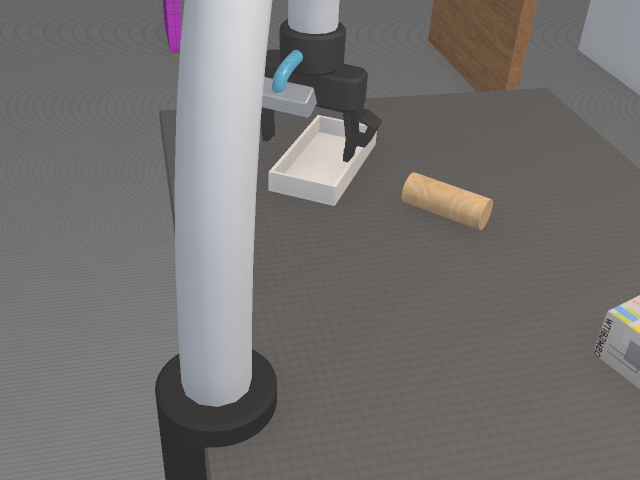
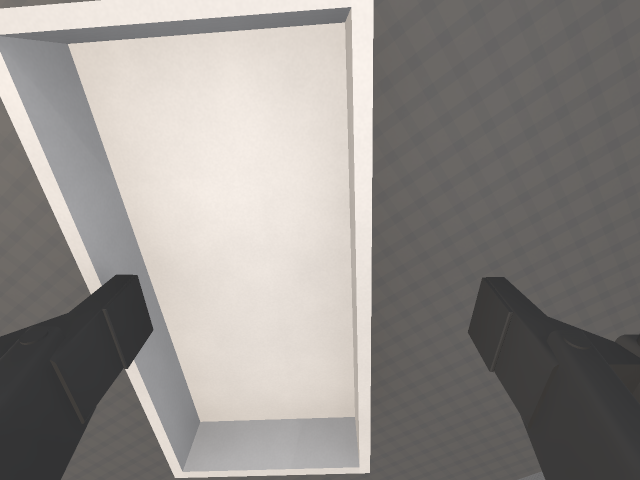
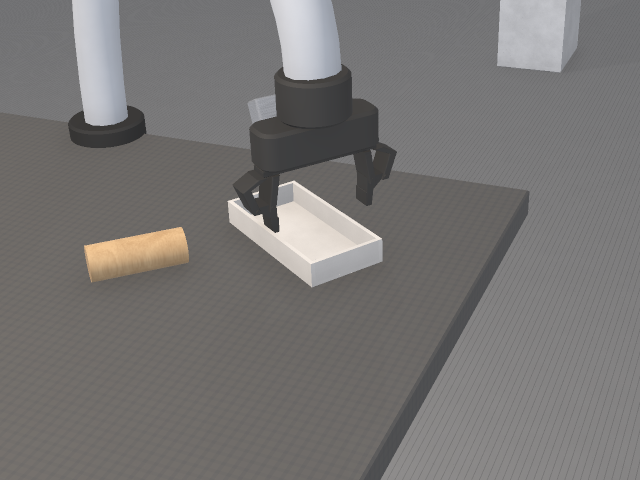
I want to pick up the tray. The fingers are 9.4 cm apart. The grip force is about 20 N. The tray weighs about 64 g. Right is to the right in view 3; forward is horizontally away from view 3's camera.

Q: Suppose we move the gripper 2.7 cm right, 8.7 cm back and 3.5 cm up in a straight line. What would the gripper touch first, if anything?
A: The tray
